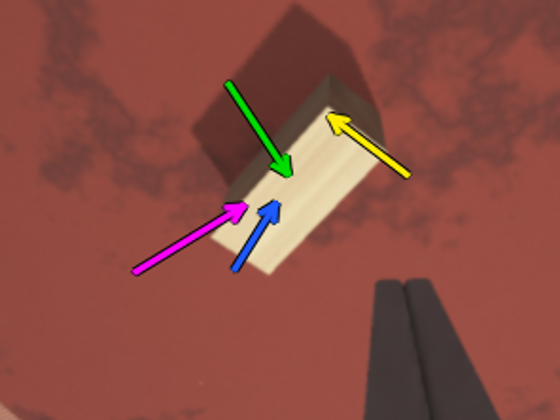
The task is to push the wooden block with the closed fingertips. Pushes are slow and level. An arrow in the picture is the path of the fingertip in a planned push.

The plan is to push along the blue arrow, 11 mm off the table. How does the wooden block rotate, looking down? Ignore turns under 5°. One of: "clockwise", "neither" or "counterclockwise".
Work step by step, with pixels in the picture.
The push goes from (234, 269) to (275, 204).
In the picture, it goes mostly up.
The center of mass is at (299, 171). Projected to the push's height, it's at (300, 165).
The push's line passes through the center of mass.
Pushing up, through the center of mass, slides it with almost no turn.
Answer: neither
